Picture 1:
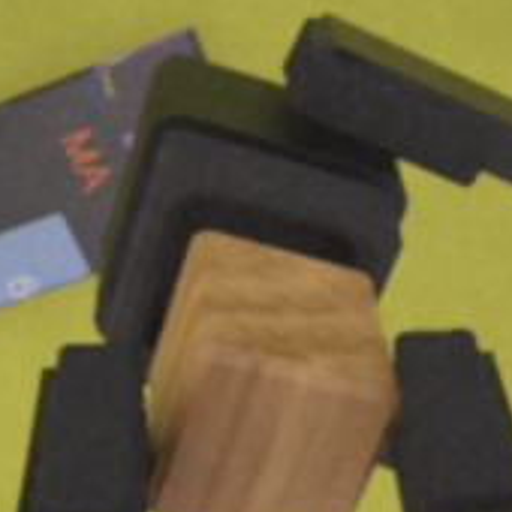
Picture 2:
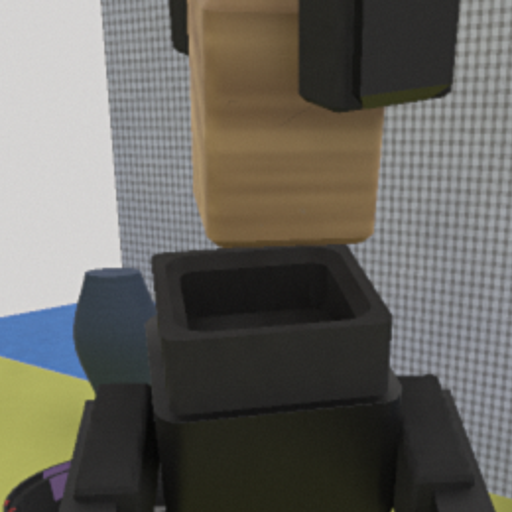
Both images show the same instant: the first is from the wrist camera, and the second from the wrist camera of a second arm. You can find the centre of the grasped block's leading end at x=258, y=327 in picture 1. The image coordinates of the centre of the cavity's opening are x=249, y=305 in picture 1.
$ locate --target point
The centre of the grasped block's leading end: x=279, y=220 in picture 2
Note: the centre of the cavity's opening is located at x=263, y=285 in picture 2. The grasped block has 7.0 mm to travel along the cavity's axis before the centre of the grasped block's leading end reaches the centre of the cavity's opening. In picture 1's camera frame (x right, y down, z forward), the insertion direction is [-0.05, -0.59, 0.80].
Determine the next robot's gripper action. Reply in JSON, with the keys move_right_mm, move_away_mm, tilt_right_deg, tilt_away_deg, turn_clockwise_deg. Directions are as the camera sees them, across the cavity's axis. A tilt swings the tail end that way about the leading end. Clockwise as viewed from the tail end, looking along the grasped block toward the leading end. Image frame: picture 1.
{"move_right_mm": -0.7, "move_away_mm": 1.7, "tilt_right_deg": -1, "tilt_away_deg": 2, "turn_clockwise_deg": 0}
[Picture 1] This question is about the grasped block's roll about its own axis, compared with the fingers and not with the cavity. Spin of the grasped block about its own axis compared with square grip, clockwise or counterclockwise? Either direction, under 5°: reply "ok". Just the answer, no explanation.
Clockwise
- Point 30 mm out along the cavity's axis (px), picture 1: x=261, y=502
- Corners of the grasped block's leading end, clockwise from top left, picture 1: x=203, y=234, x=361, y=278, x=308, y=412, x=158, y=375
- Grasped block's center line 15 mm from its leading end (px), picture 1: x=267, y=417
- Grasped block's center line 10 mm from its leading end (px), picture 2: x=281, y=119
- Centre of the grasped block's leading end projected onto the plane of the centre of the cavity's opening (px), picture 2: x=280, y=283
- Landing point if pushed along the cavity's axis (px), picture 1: x=255, y=289
